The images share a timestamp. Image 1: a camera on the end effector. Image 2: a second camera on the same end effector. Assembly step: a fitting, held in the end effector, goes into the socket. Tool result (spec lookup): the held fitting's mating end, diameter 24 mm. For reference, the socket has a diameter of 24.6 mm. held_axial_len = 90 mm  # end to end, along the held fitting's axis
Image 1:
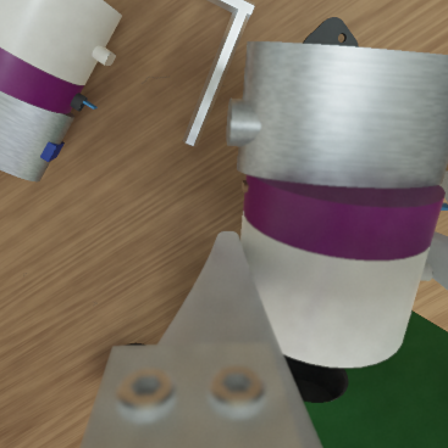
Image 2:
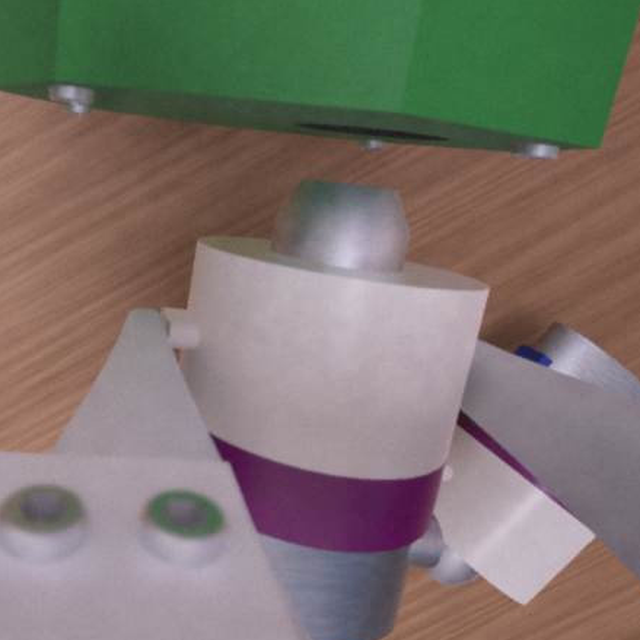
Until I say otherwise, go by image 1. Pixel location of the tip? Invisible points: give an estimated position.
(309, 343)
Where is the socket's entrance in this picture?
(307, 372)
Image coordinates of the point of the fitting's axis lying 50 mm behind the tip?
(335, 201)
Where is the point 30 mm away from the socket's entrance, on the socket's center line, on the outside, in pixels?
(317, 292)
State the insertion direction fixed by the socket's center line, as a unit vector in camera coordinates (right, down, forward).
[-0.04, 0.95, 0.32]
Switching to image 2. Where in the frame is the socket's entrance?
(368, 132)
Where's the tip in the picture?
(349, 184)
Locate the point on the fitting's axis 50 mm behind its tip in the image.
(299, 436)
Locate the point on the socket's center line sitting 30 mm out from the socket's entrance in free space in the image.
(335, 296)
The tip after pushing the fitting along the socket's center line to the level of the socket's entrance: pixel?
(359, 131)
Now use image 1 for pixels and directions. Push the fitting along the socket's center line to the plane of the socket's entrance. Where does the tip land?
(306, 366)
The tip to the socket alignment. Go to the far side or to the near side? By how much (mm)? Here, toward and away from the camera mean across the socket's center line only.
Near side, 2.5 mm
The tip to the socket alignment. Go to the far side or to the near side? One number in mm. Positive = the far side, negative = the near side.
-2.5
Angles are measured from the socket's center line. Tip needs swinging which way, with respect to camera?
Toward the camera.
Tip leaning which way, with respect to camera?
Away from the camera.
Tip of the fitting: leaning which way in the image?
Left
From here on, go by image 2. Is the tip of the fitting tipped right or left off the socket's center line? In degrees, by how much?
0 degrees
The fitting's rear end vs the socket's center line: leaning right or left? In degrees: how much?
0 degrees
